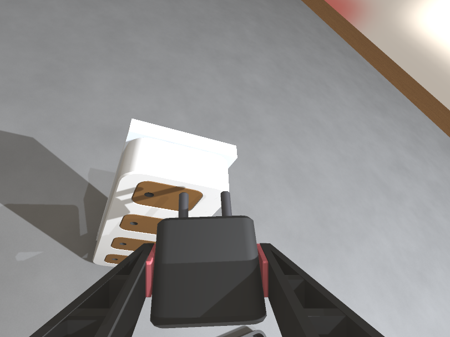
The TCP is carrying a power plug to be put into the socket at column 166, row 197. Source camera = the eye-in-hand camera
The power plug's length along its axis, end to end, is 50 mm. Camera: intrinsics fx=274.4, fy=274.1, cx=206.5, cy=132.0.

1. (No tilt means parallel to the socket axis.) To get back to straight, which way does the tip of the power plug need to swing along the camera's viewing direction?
Away from the camera

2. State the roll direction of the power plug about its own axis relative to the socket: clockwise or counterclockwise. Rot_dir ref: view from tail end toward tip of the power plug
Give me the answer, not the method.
Counterclockwise

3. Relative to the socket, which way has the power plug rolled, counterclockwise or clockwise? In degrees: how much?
Counterclockwise, 22 degrees

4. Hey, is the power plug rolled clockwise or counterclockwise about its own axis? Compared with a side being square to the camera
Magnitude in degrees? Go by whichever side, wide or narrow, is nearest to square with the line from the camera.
0 degrees

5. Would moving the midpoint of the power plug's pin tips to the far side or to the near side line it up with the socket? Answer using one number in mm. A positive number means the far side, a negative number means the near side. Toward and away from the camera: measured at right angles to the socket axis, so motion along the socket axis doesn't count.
22.7

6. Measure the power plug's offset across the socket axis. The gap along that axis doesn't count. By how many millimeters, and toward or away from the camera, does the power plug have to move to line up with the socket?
22.7 mm away from the camera.

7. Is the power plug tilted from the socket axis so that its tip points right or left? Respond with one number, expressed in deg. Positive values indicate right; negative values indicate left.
-2

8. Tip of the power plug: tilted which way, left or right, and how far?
2° to the left

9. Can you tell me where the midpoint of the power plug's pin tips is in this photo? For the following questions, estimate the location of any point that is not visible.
(204, 193)

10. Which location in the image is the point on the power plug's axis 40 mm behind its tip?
(207, 293)

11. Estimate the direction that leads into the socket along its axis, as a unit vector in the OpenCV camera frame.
[0.00, -0.76, 0.65]

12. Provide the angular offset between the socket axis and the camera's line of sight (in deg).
63 degrees

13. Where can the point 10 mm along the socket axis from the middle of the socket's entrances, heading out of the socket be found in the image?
(164, 215)

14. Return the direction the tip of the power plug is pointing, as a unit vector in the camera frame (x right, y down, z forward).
[-0.04, -0.79, 0.61]

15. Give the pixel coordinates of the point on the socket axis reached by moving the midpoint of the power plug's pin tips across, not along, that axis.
(165, 212)

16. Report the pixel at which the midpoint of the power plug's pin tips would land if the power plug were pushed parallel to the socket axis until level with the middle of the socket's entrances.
(204, 177)
